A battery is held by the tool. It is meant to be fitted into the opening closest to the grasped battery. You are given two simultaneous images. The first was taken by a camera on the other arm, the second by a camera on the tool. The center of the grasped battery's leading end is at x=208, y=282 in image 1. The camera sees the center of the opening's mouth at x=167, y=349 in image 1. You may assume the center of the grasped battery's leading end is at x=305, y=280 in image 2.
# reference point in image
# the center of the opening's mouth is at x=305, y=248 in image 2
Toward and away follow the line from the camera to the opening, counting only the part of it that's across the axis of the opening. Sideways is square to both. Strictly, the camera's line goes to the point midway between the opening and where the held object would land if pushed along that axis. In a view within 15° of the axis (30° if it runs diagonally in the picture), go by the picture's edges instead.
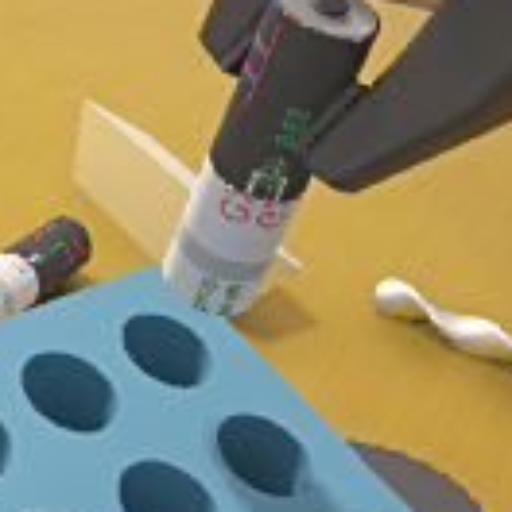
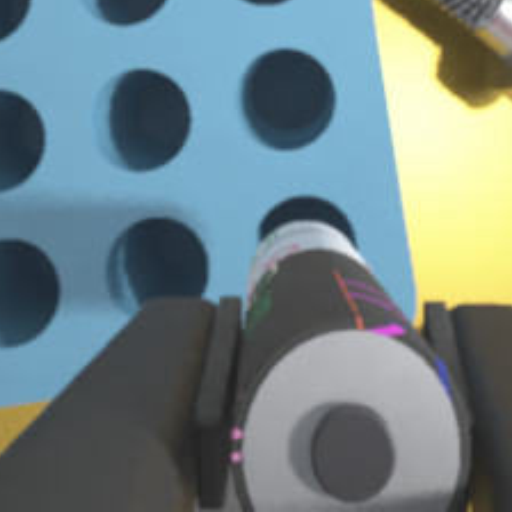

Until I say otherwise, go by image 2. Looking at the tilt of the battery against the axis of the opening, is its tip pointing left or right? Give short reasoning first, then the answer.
Tip at x=305, y=280
50 mm back along its center line: x=333, y=383
If it were straight, that would be at x=304, y=441
The difference has a component of 29.6 px right
At about 10.59 px/mm, that's 29.6 / 10.59 = 2.8 mm
Its back end leans asin(2.8 / 50) = 3° that way, so its tip points left
Answer: left
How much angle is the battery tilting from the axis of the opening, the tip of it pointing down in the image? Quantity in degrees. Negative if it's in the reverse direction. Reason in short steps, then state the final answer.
Tip at x=305, y=280
50 mm back along its center line: x=333, y=383
If it were straight, that would be at x=304, y=441
The difference has a component of 56.1 px up in the image
At about 11.29 px/mm, that's 56.1 / 11.29 = 5.0 mm
Its back end leans asin(5.0 / 50) = 6° that way, so its tip points down in the image
Answer: +6
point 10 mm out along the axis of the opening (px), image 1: x=187, y=315
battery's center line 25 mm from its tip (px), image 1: x=250, y=185
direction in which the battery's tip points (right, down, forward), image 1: [-0.19, 0.79, 0.59]
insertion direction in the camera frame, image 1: [-0.30, 0.76, 0.57]
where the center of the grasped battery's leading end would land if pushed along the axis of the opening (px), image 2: x=305, y=249
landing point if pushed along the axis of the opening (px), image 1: x=167, y=349
